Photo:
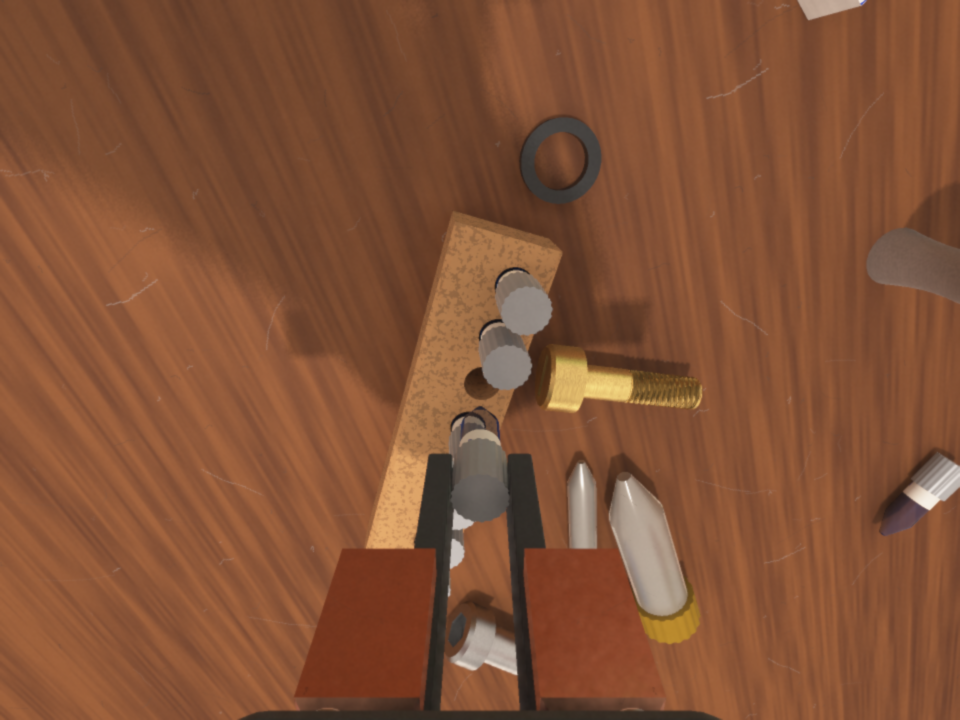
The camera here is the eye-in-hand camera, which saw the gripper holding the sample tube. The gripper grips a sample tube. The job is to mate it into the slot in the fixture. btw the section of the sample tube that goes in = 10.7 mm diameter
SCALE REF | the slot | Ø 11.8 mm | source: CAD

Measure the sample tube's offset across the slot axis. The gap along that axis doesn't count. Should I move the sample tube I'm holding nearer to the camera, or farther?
I should move it nearer.
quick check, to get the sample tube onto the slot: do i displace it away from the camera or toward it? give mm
toward the camera, 1 mm
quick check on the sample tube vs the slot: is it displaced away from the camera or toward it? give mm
away from the camera, 1 mm
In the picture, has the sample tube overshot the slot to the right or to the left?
It has overshot to the left.
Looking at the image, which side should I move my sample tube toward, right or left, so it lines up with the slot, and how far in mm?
Right, 2 mm
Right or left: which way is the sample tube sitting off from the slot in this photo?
left
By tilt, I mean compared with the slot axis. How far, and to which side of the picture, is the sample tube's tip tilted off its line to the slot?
5° to the right
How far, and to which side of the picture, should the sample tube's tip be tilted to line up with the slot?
5° to the left
